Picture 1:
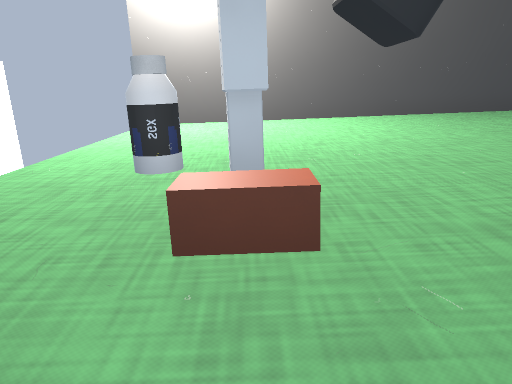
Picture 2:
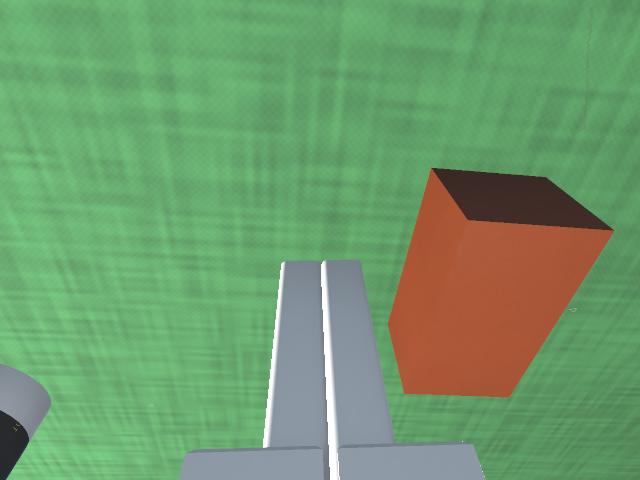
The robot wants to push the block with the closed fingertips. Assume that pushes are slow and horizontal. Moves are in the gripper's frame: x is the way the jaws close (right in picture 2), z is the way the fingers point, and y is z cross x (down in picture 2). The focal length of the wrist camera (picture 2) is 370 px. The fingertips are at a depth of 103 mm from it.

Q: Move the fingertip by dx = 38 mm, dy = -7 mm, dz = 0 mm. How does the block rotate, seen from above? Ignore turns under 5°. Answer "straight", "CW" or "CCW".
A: CW
